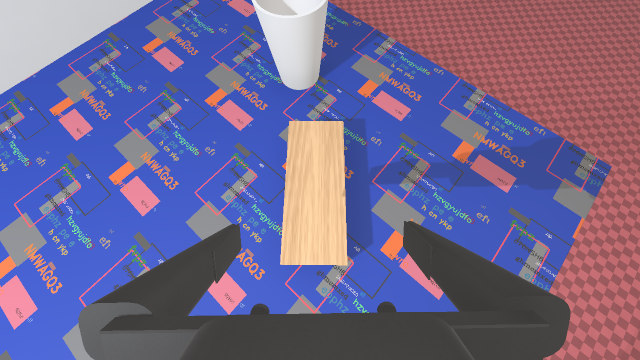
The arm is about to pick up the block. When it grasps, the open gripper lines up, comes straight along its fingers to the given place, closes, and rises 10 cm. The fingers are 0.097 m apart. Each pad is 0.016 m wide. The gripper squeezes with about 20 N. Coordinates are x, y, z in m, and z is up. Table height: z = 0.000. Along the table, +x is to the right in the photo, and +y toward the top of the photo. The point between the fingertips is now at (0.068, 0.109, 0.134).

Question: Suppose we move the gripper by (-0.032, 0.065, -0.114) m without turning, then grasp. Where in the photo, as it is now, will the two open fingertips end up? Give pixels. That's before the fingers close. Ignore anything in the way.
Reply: (252, 189) and (336, 187)

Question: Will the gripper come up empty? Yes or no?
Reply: Yes

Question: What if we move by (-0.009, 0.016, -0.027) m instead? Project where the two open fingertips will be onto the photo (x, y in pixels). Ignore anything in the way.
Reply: (243, 217) and (376, 215)

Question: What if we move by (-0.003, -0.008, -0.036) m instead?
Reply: (251, 252) and (384, 250)

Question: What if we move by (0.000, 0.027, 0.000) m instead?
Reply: (245, 193) and (398, 190)

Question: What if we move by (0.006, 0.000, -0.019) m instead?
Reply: (259, 239) and (403, 237)
